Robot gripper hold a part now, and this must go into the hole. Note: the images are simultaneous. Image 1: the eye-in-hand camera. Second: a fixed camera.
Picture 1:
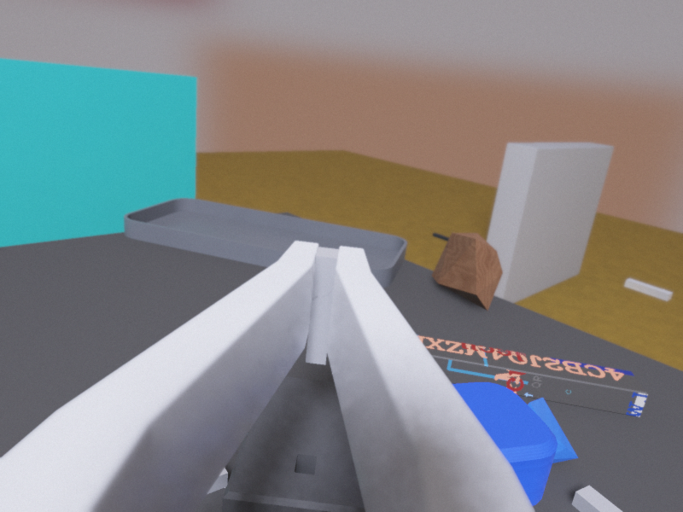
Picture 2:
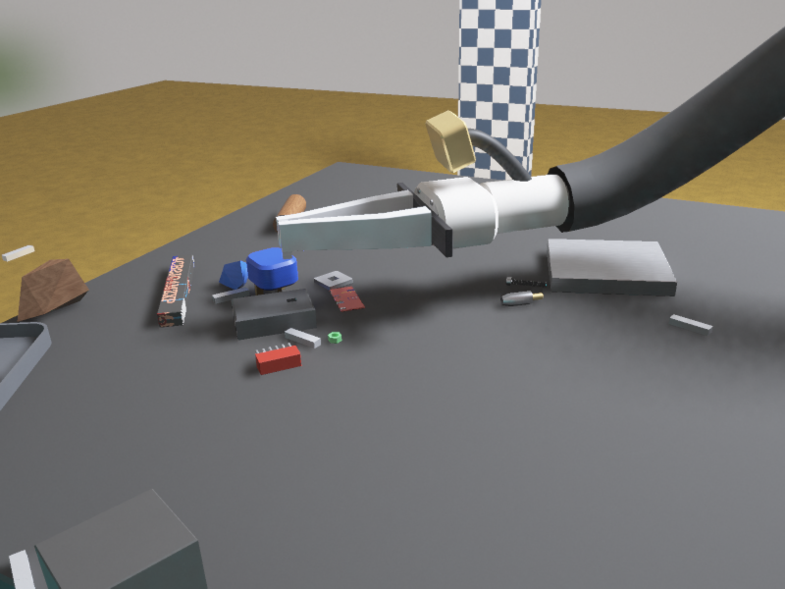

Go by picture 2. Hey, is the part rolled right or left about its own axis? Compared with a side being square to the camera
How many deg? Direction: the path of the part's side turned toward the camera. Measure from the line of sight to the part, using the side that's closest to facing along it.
Unclear from this view: somewhere between 38.0 degrees left and 12.0 degrees right. A closer look or another angle would help.
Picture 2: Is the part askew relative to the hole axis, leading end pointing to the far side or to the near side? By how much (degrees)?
Near side, 0.1 degrees
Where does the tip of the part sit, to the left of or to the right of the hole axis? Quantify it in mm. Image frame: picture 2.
Left, 0.2 mm
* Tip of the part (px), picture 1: (316, 356)
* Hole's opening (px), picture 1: (305, 464)
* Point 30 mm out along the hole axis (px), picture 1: (314, 382)
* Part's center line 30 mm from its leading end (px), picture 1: (327, 260)
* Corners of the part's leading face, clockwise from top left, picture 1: (308, 348), (327, 351), (325, 364), (305, 362)
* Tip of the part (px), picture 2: (287, 258)
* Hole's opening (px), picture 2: (291, 300)
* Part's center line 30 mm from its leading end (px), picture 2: (283, 223)
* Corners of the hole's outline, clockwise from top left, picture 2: (286, 299), (295, 297), (297, 301), (287, 302)
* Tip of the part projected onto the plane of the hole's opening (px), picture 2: (291, 300)
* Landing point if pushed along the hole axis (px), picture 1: (305, 463)
